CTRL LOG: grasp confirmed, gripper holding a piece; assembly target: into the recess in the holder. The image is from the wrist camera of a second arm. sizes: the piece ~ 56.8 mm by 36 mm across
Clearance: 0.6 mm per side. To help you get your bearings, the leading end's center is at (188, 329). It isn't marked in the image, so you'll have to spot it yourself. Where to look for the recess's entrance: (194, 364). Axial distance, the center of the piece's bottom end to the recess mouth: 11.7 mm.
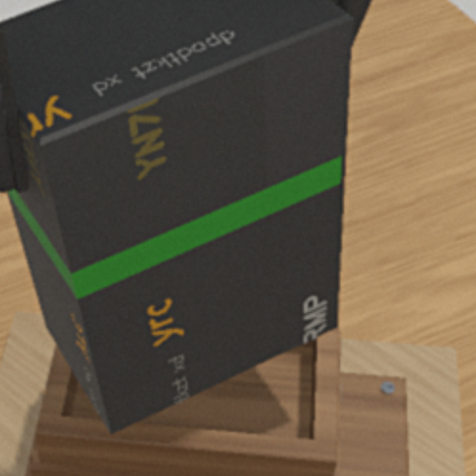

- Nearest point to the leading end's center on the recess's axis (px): (195, 332)
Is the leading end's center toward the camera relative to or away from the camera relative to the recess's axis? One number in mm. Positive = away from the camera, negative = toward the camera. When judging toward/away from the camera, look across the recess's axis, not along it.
0.8
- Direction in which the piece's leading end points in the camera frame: [0.12, 0.61, 0.78]
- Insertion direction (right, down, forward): [0.02, 0.60, 0.80]
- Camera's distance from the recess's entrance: 24.1 cm
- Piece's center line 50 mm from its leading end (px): (167, 156)
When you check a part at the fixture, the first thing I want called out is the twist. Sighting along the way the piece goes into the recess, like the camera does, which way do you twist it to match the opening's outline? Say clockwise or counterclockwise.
clockwise
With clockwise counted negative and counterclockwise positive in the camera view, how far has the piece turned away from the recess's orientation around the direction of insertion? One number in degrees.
+34°
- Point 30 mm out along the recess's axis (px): (196, 277)
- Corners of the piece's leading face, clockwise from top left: (50, 330), (255, 239), (333, 328), (113, 432)
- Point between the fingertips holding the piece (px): (156, 111)
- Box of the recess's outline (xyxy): [60, 297, 318, 439]
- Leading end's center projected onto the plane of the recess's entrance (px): (188, 361)
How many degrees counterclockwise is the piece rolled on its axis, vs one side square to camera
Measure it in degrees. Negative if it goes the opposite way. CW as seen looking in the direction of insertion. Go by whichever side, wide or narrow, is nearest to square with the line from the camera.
23
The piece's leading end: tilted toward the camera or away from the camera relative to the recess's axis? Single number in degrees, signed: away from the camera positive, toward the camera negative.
-1
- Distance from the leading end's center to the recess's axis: 1.6 mm
